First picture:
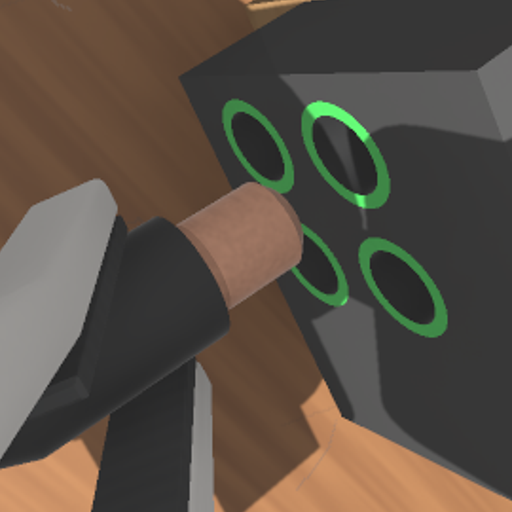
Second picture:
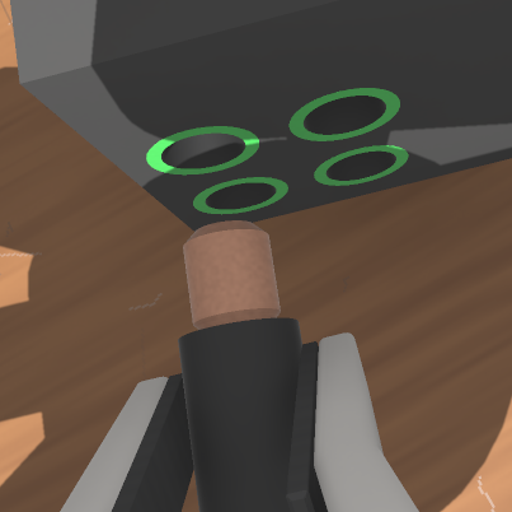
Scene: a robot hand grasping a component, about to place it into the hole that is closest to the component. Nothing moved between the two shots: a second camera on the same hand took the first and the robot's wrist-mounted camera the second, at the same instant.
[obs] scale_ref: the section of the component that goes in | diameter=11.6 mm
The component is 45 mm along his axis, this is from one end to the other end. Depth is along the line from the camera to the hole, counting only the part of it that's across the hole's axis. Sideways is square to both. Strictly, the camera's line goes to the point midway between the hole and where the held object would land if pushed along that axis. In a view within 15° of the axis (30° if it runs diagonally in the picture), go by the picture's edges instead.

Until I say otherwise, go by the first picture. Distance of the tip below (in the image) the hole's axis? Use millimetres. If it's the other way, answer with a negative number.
1.7

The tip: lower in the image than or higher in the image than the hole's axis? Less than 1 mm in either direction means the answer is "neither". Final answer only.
Lower

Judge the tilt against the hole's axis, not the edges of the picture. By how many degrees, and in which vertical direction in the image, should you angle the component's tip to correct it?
3° up

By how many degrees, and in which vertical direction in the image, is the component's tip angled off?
3° down

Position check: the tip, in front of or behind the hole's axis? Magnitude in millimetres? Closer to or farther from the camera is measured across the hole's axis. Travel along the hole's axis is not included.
In front, 0.8 mm

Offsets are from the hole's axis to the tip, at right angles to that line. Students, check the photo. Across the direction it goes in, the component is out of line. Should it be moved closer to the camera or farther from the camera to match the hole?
Farther

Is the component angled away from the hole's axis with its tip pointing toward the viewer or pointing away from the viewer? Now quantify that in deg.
Toward, 1°

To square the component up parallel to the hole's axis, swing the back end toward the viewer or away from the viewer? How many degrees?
Toward, 1°
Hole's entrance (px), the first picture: [343, 155]
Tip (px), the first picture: [281, 216]
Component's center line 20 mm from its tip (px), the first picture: [145, 303]
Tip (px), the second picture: [224, 229]
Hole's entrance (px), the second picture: [203, 151]
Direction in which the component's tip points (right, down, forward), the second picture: [-0.17, -0.96, 0.23]
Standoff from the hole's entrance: 12.5 mm
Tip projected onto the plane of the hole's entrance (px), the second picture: [209, 146]
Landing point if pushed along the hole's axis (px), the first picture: [354, 164]
